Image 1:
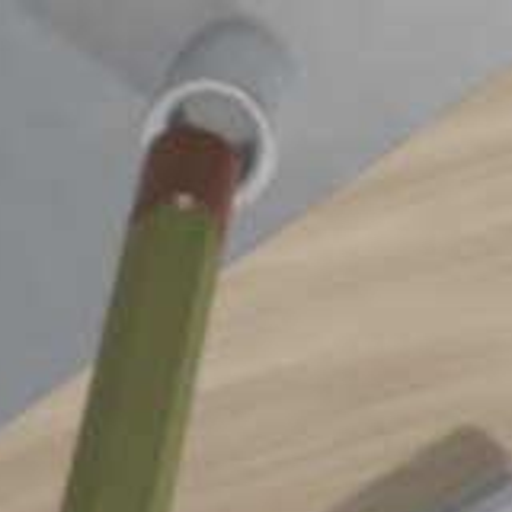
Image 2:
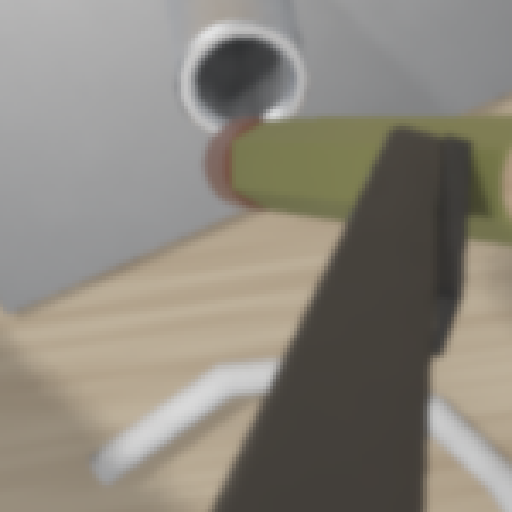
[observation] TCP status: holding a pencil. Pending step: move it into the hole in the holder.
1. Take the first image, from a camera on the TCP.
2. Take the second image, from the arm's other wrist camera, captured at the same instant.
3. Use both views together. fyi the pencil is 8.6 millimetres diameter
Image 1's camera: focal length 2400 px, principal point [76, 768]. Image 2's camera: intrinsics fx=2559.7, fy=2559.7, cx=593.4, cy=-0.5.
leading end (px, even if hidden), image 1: [193, 156]
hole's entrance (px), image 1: [206, 147]
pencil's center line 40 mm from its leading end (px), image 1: [119, 491]
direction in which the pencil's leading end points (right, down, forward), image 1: [0.17, -0.81, 0.57]
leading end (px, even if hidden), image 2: [246, 162]
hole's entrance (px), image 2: [243, 82]
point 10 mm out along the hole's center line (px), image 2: [250, 127]
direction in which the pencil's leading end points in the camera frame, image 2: [-0.34, 0.05, 0.94]
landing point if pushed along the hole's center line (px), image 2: [236, 102]
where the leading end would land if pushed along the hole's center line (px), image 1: [208, 123]
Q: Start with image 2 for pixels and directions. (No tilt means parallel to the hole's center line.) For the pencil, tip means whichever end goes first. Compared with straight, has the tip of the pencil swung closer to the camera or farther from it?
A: farther
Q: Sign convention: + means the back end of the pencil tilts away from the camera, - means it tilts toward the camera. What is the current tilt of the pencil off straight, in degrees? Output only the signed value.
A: -24
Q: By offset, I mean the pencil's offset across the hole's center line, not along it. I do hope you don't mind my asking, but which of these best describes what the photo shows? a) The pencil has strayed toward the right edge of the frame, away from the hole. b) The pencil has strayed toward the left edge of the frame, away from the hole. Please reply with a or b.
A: b
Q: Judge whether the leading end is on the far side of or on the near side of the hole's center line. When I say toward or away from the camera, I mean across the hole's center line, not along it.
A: far side
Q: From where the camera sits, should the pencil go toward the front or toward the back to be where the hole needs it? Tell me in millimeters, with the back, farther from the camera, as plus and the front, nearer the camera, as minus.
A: -2.1 mm
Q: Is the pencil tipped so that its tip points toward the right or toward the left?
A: Its tip points toward the left.
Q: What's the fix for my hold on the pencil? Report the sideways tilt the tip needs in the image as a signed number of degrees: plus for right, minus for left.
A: 12°
